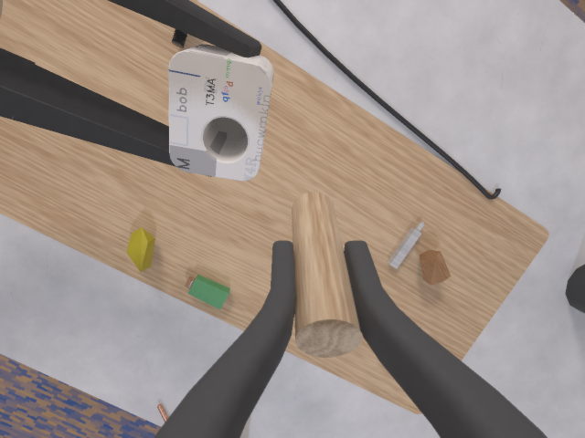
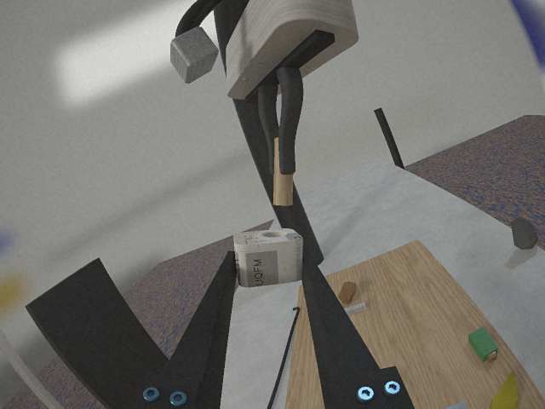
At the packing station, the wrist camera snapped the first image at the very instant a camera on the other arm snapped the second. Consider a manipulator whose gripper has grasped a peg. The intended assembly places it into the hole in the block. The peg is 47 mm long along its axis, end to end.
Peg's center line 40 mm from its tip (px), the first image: (325, 312)
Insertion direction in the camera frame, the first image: [0.00, -0.54, 0.84]
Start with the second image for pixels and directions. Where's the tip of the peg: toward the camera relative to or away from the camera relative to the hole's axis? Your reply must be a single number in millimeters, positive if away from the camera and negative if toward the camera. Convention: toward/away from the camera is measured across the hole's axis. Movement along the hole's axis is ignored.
33.1
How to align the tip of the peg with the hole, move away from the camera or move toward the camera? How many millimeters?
Toward, 33.1 mm
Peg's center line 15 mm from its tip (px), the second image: (283, 183)
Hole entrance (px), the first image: (225, 140)
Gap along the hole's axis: 12.9 mm
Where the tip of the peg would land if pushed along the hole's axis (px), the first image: (310, 191)
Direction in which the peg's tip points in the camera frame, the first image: [0.00, -0.60, 0.80]
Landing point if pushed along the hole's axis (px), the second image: (283, 222)
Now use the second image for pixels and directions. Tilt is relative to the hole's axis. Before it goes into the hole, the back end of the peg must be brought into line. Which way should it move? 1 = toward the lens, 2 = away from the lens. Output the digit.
1
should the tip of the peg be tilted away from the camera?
yes
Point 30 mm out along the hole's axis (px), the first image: (206, 180)
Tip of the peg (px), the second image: (282, 204)
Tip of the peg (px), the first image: (312, 209)
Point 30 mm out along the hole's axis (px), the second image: (271, 183)
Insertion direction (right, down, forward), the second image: [0.05, 0.99, 0.13]
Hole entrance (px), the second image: (274, 233)
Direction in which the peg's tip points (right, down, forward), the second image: [-0.02, 0.99, 0.10]
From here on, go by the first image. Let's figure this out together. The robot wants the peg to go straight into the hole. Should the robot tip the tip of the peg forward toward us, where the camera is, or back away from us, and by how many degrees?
Back away from us, 5 degrees.
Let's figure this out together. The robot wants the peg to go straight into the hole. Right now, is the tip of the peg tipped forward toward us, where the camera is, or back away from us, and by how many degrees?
Forward toward us, 5 degrees.
